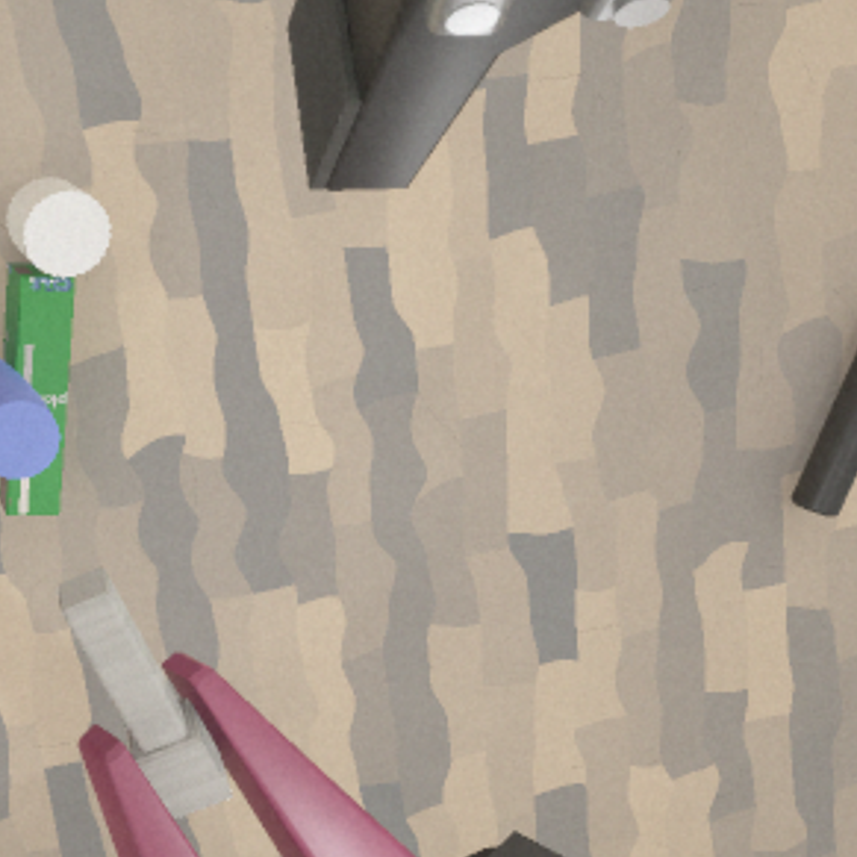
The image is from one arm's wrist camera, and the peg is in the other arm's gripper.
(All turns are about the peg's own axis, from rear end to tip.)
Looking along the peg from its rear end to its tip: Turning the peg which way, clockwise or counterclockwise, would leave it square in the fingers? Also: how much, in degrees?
28 degrees clockwise
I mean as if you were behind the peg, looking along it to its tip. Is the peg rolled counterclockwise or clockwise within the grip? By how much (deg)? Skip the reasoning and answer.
28 degrees counterclockwise
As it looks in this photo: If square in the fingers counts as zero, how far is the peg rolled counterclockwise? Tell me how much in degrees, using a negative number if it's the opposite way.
-28
